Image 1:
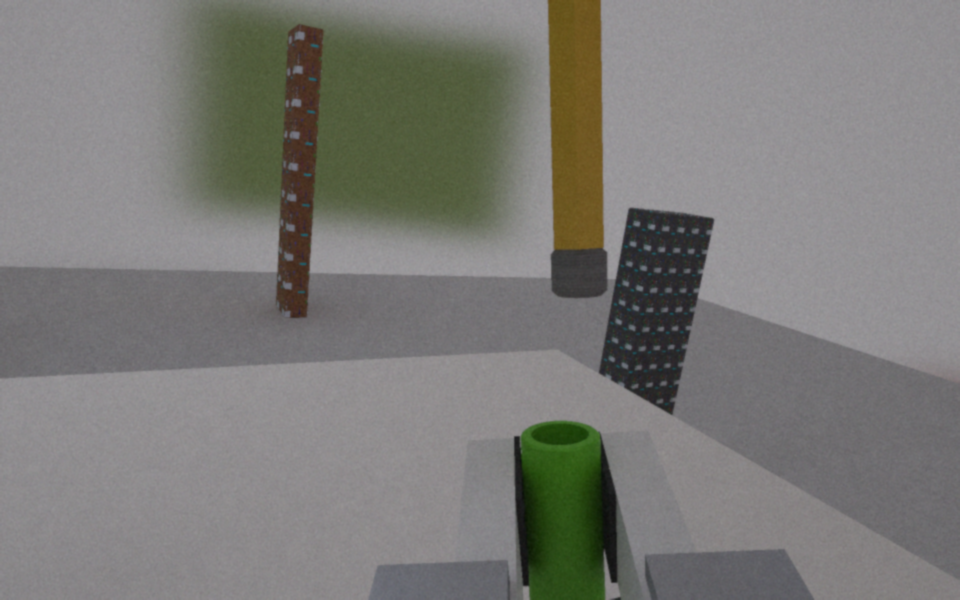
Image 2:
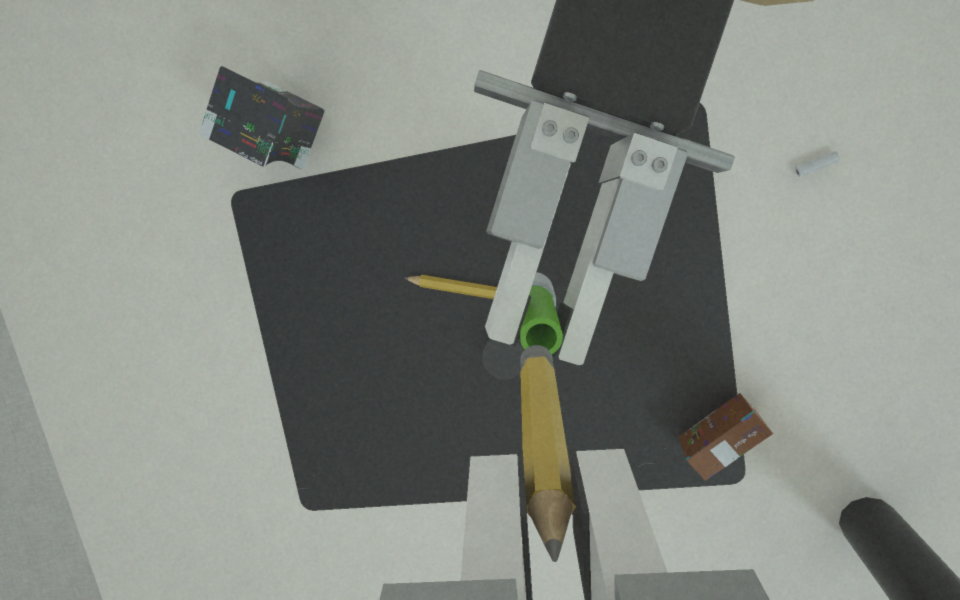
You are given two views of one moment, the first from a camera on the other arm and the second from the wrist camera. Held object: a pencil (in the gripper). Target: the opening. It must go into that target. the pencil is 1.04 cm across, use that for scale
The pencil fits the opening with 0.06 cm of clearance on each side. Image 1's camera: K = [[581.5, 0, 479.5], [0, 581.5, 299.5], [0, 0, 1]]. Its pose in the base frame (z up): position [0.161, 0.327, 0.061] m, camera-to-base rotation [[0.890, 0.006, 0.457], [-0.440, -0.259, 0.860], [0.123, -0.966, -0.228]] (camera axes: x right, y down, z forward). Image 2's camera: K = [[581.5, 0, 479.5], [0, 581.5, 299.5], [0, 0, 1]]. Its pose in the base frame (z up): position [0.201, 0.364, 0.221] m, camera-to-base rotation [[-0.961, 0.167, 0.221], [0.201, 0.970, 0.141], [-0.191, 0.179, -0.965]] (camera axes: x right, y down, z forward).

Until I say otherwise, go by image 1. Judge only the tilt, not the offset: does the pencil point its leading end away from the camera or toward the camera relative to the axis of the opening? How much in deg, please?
0°

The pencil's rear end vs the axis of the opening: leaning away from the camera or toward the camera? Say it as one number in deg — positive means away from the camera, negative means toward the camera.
0

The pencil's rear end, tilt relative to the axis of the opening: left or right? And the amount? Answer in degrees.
right, 1°

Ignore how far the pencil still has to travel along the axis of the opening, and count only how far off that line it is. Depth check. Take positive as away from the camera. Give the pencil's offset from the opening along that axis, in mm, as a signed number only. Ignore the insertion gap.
-2.2

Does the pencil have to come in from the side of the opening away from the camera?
No
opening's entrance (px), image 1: (559, 433)
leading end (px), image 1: (579, 295)
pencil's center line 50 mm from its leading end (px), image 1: (574, 14)
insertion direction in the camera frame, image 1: [0.06, 0.99, 0.14]
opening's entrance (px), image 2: (541, 337)
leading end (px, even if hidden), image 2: (536, 358)
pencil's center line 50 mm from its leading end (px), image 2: (543, 442)
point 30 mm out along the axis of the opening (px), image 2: (547, 372)
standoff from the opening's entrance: 28.3 mm
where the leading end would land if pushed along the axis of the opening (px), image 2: (531, 328)
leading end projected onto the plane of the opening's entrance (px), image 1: (584, 437)
